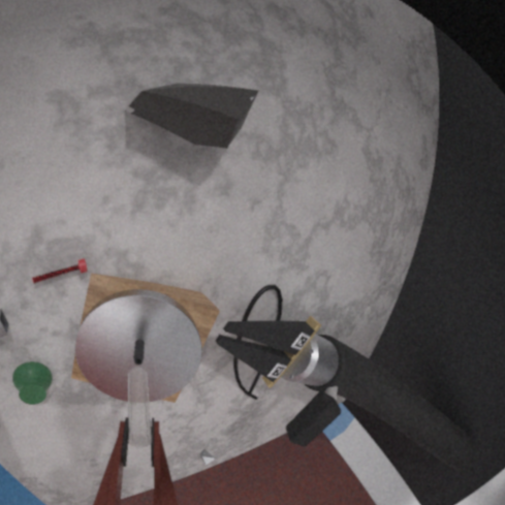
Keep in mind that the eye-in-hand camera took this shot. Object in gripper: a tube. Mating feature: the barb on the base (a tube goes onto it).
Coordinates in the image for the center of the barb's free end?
(138, 361)

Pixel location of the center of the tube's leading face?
(137, 374)

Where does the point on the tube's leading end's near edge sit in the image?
(138, 366)

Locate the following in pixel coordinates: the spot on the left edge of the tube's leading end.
(128, 373)

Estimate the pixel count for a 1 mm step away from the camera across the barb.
1.2

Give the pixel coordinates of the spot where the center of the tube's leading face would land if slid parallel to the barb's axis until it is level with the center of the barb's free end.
(138, 363)

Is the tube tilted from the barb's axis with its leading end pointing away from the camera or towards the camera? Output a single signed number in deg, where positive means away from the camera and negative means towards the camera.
-2

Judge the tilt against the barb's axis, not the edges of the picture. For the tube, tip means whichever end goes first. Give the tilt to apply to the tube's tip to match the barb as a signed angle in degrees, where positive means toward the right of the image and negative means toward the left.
+4°

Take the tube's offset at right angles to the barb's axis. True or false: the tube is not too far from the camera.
False

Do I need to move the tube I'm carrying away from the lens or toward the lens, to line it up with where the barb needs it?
I need to move it toward the lens.
